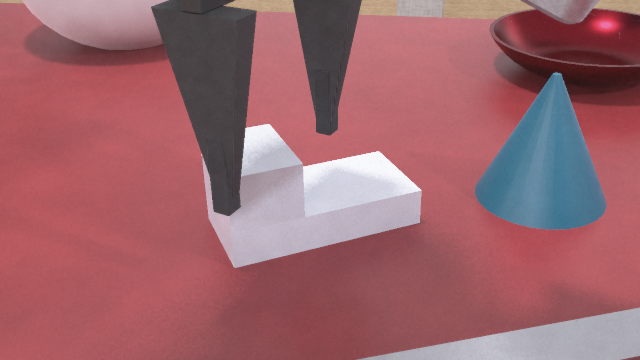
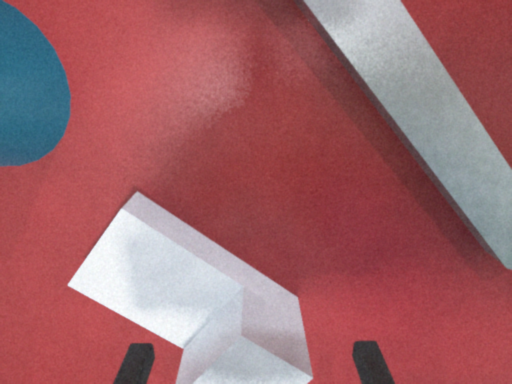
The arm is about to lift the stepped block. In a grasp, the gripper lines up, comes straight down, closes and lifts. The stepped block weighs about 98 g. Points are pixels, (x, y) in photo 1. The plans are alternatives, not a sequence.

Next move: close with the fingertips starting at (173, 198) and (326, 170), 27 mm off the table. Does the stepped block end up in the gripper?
Yes

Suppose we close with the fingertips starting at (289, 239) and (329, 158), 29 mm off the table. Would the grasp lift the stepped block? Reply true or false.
false

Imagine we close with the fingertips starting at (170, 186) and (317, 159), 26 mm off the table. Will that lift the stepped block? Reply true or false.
true

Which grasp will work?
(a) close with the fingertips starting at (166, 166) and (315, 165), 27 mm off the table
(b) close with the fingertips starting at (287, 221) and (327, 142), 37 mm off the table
(a)

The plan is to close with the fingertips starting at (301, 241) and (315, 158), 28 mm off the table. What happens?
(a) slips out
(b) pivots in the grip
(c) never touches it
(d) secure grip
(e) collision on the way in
a

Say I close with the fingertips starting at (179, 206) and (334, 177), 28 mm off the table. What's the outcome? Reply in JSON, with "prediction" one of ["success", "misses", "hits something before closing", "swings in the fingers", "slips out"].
{"prediction": "success"}
